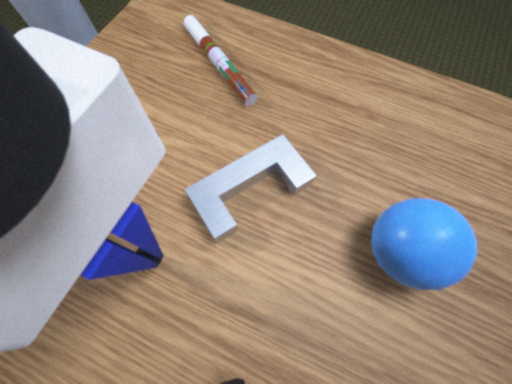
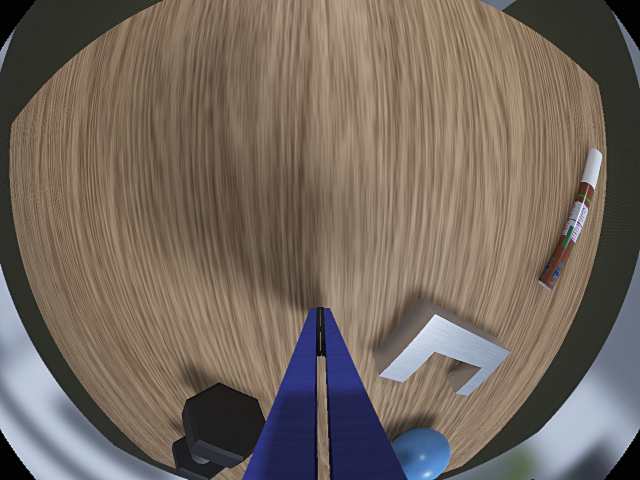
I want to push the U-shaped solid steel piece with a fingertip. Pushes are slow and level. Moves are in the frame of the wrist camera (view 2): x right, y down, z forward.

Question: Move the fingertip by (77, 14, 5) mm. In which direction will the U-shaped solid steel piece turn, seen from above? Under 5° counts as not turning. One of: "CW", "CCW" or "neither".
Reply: CW
